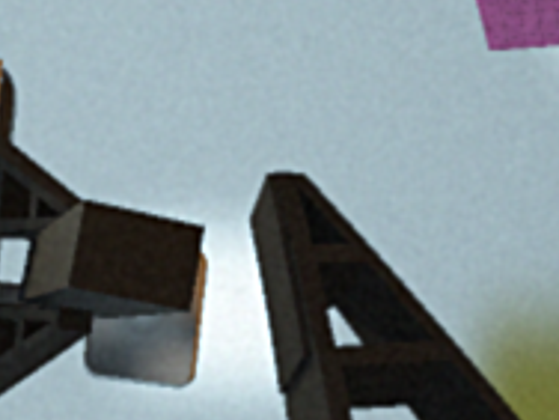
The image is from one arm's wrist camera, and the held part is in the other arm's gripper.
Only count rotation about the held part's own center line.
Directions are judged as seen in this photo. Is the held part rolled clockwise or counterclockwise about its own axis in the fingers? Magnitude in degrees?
Clockwise, 5 degrees

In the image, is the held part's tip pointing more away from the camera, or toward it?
Toward

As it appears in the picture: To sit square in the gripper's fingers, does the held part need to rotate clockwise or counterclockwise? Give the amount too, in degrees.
Counterclockwise, 5 degrees
